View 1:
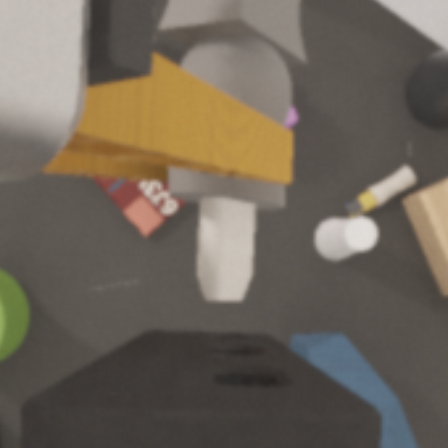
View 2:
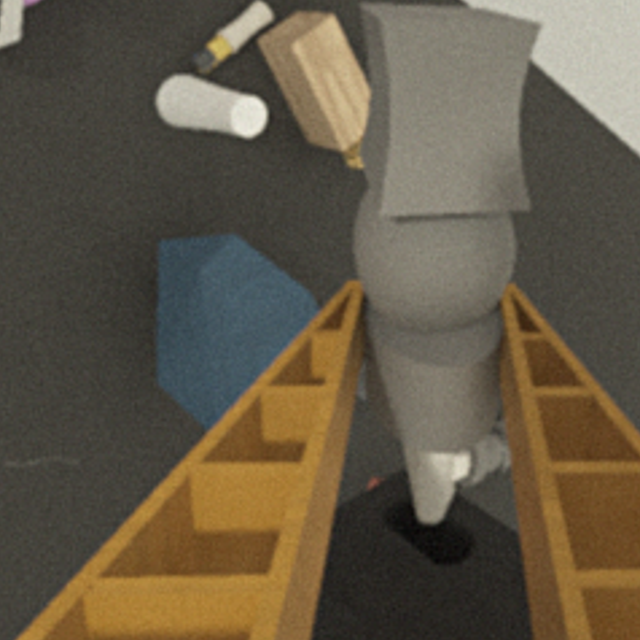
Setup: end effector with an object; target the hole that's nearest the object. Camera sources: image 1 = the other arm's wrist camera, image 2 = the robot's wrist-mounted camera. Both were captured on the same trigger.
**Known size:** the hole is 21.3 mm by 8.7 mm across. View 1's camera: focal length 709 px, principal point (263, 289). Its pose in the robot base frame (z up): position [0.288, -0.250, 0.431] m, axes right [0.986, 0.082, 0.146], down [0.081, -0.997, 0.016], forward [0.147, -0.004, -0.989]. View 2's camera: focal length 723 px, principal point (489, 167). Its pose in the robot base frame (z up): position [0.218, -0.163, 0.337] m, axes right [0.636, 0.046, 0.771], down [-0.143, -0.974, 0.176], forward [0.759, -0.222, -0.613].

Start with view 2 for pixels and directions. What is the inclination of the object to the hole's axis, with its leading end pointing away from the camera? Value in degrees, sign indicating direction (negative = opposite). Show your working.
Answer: Leading end at (426, 497)
50 mm back along its center line: (433, 248)
If it were straight, that would be at (421, 245)
The difference has a component of 2.7 px closer to the camera
At about 2.05 px/mm, that's 2.7 / 2.05 = 1.3 mm
Its back end leans asin(1.3 / 50) = 1° that way, so its leading end points farther from the camera
Final answer: 1

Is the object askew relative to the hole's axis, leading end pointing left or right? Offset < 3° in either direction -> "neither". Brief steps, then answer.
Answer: Leading end at (426, 497)
50 mm back along its center line: (433, 248)
If it were straight, that would be at (421, 245)
The difference has a component of 11.7 px right
At about 5.89 px/mm, that's 11.7 / 5.89 = 2.0 mm
Its back end leans asin(2.0 / 50) = 2° that way, so its leading end points left
Final answer: neither

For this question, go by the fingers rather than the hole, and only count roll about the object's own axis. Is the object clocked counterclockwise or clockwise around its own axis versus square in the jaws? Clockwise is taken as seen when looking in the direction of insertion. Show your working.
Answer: Across its leading end, its midline runs from (414, 499) to (438, 495)
Square in the fingers, that would run from (414, 497) to (438, 497)
So it's rolled about 11° counterclockwise
Final answer: counterclockwise

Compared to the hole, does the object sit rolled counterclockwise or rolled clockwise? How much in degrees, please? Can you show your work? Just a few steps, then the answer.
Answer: Across its leading end, its midline runs from (414, 499) to (438, 495)
Matched to the hole, that would run from (417, 503) to (435, 491)
So it's rolled about 32° clockwise
Final answer: 32° clockwise
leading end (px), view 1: (223, 299)
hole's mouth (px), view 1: (229, 335)
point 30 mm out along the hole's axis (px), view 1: (233, 217)
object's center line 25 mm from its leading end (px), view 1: (229, 199)
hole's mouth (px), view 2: (425, 527)
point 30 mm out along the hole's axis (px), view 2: (422, 388)
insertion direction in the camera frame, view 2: [0.00, 0.97, 0.24]
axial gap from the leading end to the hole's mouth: 9.0 mm
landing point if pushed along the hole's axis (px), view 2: (427, 538)
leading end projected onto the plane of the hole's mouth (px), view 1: (222, 336)

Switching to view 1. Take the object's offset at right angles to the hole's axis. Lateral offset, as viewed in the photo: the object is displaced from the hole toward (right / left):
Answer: Left

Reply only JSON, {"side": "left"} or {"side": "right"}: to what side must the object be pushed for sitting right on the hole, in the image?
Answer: {"side": "right"}
